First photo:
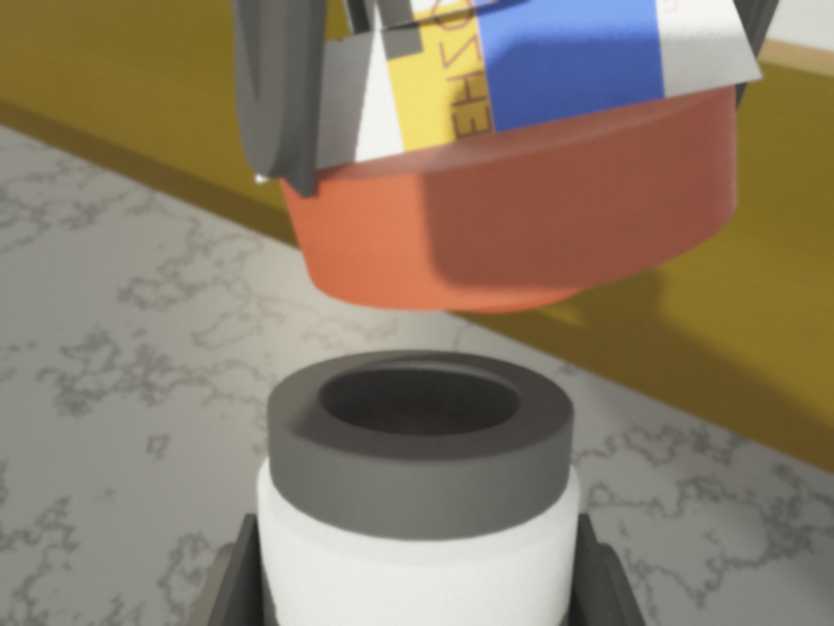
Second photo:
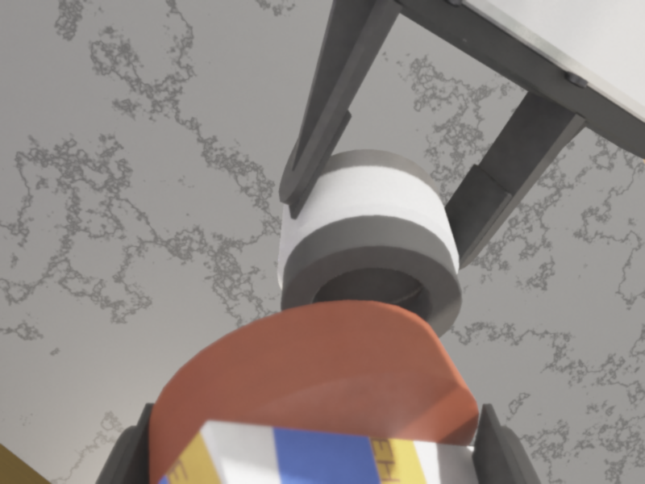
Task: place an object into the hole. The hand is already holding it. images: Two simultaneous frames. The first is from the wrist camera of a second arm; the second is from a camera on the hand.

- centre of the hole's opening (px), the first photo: (420, 392)
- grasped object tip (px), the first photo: (516, 276)
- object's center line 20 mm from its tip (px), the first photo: (494, 140)
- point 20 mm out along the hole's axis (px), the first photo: (423, 247)
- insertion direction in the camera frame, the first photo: [-0.02, 0.97, 0.23]
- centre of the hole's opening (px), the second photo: (370, 310)
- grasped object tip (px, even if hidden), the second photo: (295, 371)
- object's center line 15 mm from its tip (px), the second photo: (315, 437)
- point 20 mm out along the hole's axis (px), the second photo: (378, 389)
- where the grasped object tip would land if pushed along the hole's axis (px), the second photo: (298, 315)
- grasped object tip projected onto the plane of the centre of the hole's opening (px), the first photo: (510, 371)
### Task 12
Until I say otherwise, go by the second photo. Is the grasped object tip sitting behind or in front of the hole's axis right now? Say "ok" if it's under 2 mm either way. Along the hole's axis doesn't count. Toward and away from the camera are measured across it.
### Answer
ok
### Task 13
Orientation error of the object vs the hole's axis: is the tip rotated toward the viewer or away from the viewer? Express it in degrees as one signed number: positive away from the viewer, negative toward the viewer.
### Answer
2
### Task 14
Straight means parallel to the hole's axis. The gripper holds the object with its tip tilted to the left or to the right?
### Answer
The tip is tilted to the left.
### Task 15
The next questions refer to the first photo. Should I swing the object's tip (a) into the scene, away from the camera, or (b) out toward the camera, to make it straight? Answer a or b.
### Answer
b
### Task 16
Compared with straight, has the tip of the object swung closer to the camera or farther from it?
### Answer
farther
